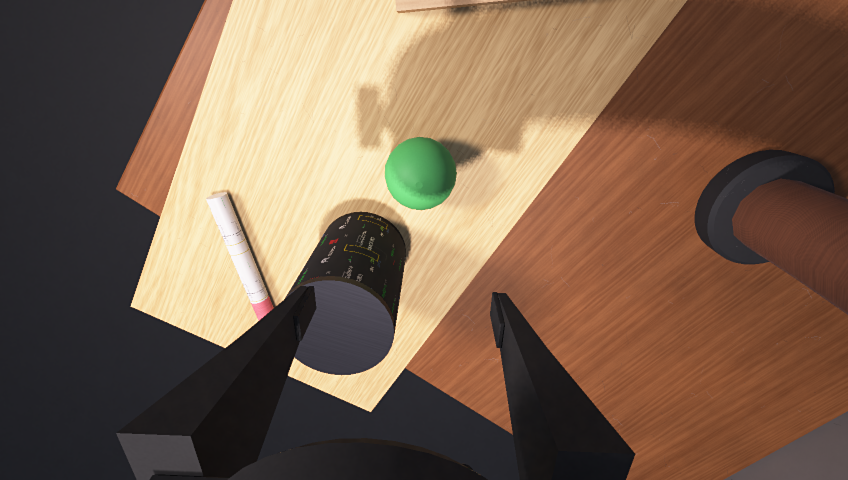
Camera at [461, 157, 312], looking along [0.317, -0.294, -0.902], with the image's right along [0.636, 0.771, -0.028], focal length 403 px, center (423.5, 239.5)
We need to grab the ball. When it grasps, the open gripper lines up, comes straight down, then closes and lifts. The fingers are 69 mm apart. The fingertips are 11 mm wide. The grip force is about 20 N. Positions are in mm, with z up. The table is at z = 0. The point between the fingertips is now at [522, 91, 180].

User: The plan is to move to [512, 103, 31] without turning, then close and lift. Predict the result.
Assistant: It's held firmly, and lifts cleanly.

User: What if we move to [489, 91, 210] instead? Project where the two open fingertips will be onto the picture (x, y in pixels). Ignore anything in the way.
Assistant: [209, 280] and [438, 288]

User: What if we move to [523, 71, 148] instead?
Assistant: [306, 281] and [449, 286]

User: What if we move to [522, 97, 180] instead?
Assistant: [326, 288] and [504, 294]

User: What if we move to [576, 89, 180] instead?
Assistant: [400, 380] and [558, 386]

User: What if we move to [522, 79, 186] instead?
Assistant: [290, 320] and [467, 326]

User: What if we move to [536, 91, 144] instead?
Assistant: [356, 274] and [498, 278]

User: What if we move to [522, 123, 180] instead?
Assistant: [375, 251] and [562, 257]

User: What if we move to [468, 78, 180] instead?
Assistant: [182, 215] and [373, 222]
